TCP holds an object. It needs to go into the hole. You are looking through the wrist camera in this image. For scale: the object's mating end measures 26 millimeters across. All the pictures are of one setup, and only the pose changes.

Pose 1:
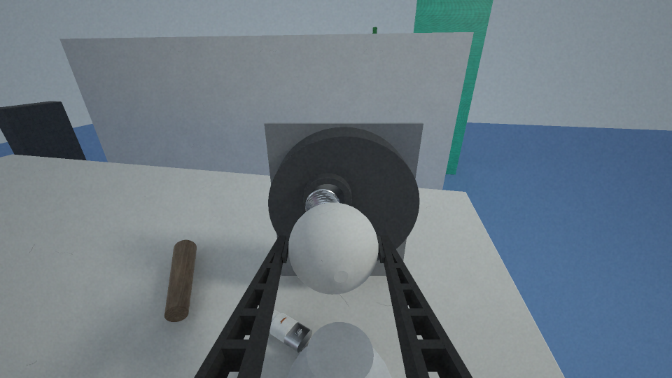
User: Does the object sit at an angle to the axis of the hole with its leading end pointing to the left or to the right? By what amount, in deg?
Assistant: left, 8°

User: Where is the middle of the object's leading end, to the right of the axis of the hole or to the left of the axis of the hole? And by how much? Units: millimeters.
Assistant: left, 4.0 mm

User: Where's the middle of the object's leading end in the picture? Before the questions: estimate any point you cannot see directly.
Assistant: (322, 203)

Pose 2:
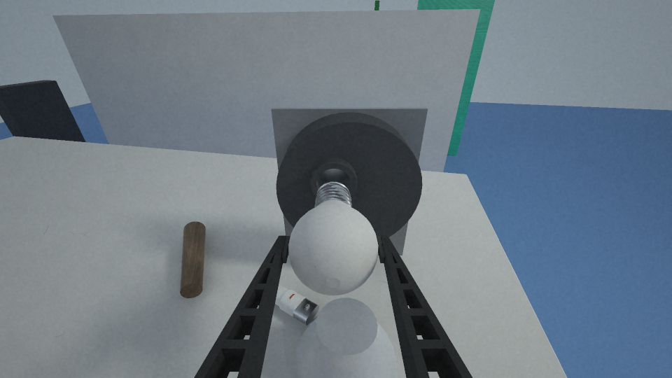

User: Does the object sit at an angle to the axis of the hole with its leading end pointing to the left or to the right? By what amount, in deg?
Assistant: 0°

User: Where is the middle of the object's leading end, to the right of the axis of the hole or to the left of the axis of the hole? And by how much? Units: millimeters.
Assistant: left, 0.4 mm

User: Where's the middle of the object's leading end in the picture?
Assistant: (333, 195)

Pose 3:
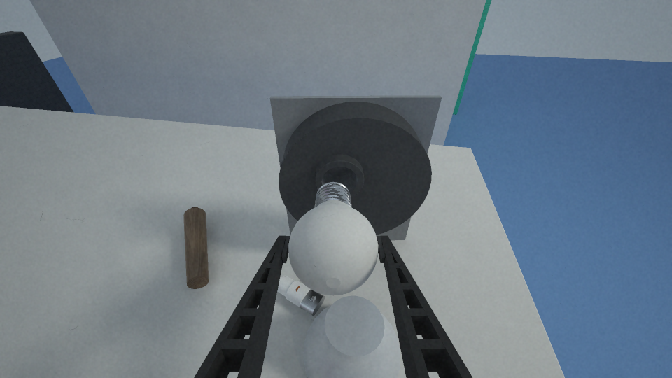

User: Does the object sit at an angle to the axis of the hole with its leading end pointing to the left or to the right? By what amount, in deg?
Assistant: right, 1°

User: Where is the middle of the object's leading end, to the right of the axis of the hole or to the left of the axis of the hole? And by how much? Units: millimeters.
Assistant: left, 5.2 mm

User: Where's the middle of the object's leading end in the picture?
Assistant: (333, 196)

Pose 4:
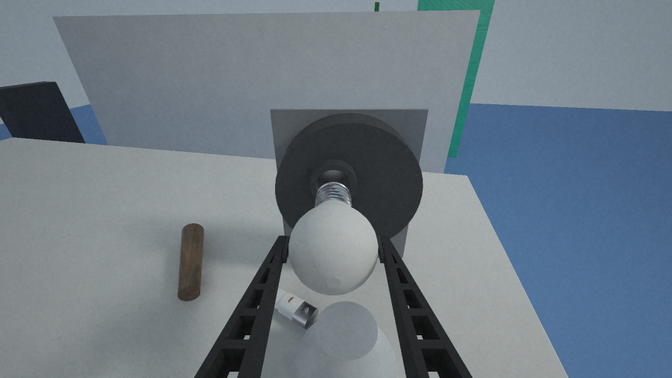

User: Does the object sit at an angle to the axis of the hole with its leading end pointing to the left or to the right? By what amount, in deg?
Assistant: 0°

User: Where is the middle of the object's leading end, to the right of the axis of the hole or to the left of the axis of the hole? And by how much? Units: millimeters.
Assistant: 0.0 mm

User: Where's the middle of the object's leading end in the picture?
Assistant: (333, 196)

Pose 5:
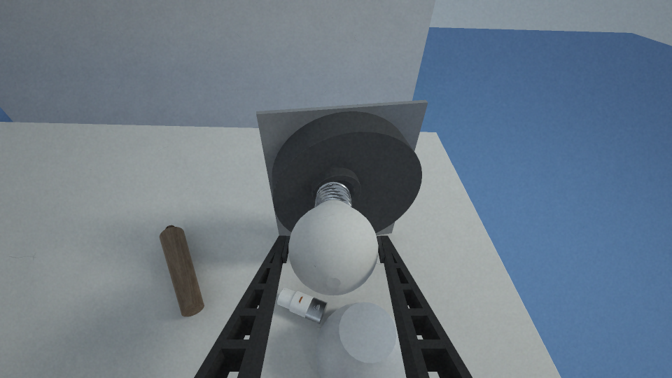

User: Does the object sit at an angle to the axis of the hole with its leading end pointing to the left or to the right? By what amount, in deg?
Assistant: right, 8°

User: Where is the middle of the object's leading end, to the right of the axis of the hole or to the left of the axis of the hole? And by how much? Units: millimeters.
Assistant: left, 3.2 mm

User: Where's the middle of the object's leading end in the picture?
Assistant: (333, 196)

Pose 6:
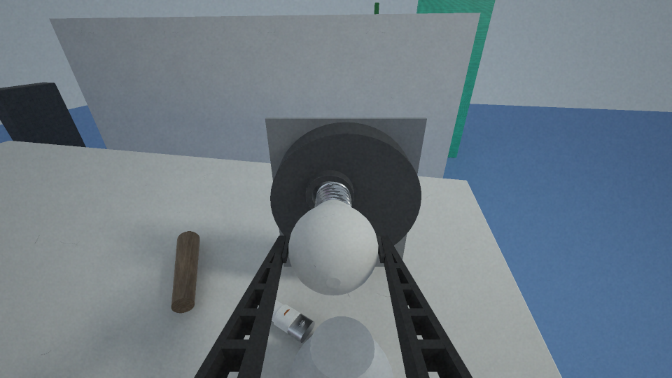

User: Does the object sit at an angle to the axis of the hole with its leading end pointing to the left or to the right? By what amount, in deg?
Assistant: 0°

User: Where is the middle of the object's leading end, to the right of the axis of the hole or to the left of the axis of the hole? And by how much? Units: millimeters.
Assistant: right, 2.8 mm

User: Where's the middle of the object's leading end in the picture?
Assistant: (333, 196)

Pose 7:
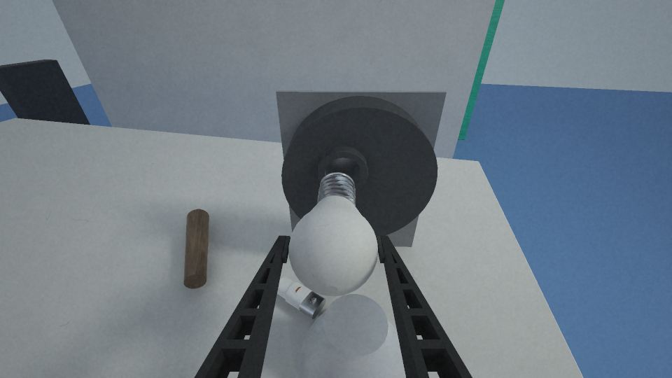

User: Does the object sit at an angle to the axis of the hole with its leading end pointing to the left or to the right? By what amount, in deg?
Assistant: right, 2°

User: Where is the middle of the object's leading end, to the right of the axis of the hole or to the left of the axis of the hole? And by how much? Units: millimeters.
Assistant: left, 4.1 mm

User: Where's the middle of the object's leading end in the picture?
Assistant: (337, 185)

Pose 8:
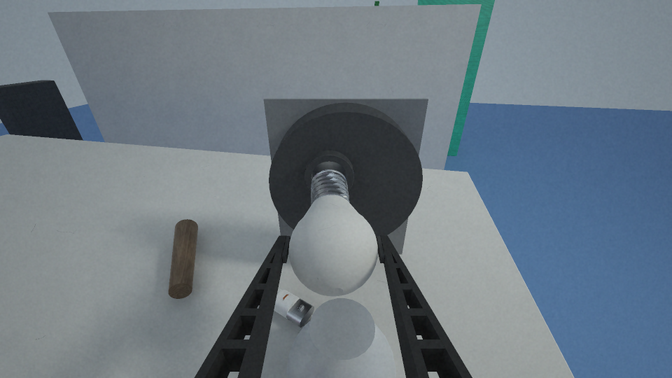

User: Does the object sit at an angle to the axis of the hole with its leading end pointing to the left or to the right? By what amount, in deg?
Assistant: left, 4°

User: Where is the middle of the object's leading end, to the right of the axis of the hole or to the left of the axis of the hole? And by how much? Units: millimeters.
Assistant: left, 0.2 mm

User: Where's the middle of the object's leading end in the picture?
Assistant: (328, 182)
